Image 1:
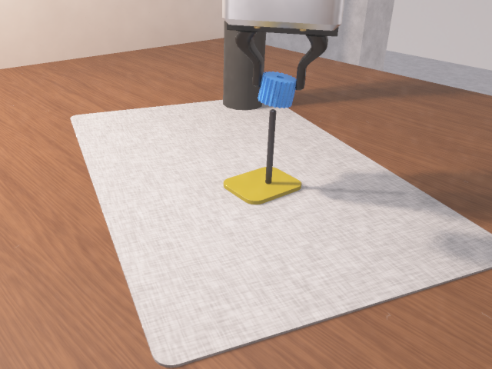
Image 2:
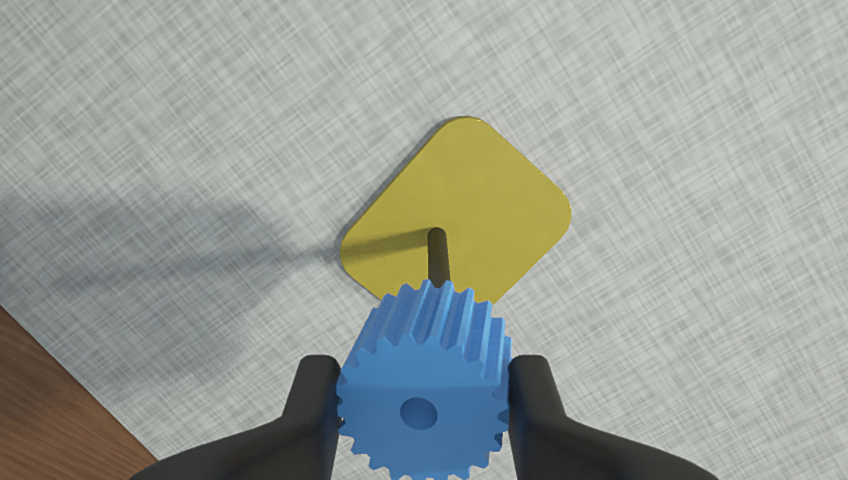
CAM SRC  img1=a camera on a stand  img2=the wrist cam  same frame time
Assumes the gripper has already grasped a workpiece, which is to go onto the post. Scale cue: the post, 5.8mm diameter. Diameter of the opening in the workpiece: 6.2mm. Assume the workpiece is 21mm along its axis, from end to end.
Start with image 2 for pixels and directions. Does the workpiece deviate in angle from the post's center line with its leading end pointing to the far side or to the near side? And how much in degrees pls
1 degree to the far side
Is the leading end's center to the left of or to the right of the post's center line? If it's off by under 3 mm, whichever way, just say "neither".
neither
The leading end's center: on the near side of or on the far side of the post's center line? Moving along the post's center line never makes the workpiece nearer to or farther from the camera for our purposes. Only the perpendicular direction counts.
Near side
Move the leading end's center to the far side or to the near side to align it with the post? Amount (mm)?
5.9 mm to the far side
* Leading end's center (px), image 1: [274, 101]
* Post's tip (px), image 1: [273, 109]
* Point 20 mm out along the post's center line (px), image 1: [274, 87]
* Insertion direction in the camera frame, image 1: [-0.02, 0.89, 0.45]
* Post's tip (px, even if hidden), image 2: [443, 351]
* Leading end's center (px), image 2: [436, 348]
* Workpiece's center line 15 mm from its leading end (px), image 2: [424, 391]
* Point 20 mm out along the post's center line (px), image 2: [446, 407]
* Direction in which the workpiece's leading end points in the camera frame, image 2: [0.15, -0.34, 0.93]
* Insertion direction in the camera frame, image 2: [0.00, -0.35, 0.94]
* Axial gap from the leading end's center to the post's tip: 9.1 mm
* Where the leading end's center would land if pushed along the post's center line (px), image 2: [435, 326]
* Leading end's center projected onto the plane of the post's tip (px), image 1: [273, 112]
